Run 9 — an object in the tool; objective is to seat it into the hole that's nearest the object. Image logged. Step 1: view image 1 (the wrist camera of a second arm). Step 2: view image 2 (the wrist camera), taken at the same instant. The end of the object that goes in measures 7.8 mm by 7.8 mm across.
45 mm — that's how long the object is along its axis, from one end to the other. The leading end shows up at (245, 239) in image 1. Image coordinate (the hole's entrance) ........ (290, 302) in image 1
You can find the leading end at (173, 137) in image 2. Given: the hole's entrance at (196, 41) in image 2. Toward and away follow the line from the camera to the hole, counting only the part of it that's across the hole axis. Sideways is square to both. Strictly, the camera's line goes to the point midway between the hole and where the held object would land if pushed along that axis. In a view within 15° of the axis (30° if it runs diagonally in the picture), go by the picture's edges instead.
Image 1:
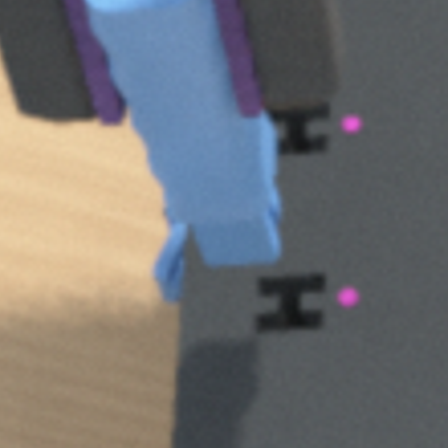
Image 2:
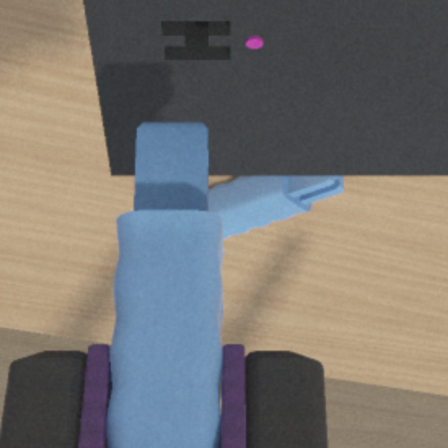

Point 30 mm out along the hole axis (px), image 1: (234, 135)
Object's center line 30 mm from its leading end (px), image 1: (181, 62)
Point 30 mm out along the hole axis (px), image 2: (192, 272)
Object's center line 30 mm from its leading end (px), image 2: (166, 393)
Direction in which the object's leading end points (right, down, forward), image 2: [0.00, -0.86, 0.52]
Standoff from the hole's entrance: 13.0 mm
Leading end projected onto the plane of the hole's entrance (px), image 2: (176, 43)
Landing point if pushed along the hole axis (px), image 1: (269, 307)

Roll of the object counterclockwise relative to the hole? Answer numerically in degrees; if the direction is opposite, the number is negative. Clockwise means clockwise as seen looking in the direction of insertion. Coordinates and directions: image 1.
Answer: 0

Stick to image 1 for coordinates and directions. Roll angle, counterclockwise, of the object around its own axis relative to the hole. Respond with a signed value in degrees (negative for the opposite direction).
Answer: 0

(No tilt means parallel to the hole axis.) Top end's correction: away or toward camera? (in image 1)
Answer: away

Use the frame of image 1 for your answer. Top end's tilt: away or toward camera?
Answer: toward

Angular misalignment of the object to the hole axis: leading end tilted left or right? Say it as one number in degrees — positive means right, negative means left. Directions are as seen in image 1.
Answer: 0

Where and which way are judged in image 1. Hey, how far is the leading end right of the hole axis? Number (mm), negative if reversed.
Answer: -2.4

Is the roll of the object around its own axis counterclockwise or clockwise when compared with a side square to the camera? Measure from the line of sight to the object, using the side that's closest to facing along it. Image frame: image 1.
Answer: Clockwise
